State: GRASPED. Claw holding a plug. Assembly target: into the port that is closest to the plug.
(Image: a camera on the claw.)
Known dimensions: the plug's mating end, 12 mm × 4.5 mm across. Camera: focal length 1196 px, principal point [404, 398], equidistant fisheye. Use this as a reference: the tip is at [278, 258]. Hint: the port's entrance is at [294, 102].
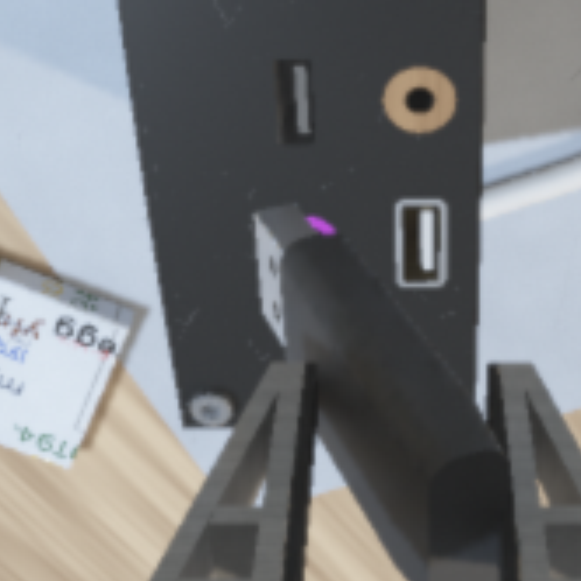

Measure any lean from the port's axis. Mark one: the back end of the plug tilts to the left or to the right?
right

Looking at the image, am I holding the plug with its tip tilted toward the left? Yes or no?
Yes

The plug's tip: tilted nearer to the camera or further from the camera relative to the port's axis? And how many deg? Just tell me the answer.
8.4° further

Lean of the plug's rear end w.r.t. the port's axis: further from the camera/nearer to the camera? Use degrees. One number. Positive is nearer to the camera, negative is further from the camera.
8.4

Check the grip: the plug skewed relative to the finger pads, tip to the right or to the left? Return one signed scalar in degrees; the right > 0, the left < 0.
-22.8

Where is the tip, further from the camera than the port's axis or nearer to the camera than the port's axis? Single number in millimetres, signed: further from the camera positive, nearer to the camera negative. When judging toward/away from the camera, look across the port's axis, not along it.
0

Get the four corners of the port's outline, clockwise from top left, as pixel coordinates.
[272, 59], [310, 58], [315, 144], [279, 145]

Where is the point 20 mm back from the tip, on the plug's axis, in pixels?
[347, 359]

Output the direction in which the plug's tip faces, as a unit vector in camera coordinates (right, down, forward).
[-0.39, -0.54, 0.75]

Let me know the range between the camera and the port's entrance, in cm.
15.5 cm

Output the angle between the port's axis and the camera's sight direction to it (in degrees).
26.0

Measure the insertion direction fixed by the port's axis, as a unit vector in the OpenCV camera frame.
[0.00, -0.64, 0.77]

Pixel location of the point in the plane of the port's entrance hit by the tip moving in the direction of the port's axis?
[304, 101]

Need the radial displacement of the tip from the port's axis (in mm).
1
